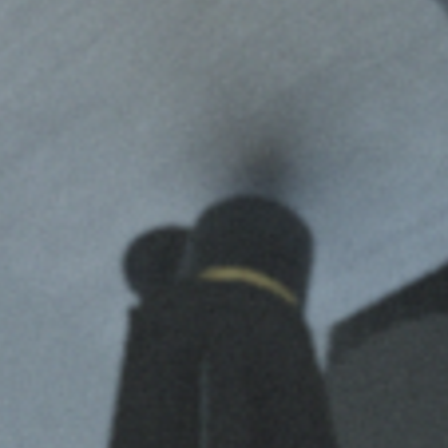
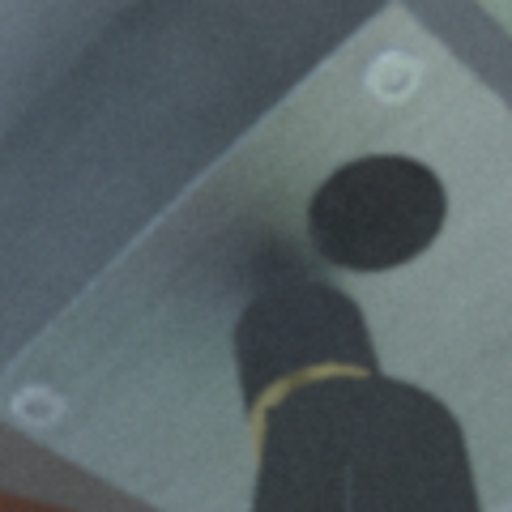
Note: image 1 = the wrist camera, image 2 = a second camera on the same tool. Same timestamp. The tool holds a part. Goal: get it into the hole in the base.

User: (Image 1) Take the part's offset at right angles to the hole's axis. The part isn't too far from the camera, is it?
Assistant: No, it isn't.
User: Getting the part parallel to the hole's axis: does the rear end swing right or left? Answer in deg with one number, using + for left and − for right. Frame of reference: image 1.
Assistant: 0
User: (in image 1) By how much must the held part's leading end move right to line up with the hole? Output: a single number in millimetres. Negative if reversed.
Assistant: -7
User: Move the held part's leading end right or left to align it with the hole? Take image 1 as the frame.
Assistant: Left
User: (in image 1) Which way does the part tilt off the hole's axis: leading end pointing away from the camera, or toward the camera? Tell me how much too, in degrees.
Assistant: 0°
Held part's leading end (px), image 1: (252, 243)
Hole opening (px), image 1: (180, 273)
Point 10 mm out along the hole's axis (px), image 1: (166, 327)
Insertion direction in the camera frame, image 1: [0.16, -0.68, 0.71]
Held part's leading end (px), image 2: (299, 334)
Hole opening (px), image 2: (377, 214)
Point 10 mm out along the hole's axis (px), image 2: (398, 270)
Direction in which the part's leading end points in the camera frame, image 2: [-0.18, -0.70, 0.69]
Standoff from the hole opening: 6 mm
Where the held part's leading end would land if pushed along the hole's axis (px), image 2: (291, 302)
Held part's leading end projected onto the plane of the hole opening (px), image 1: (259, 214)
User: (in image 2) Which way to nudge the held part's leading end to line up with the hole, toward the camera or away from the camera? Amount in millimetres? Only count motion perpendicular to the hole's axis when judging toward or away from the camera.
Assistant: 8 mm toward
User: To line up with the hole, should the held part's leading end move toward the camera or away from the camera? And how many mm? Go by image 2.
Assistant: 8 mm toward
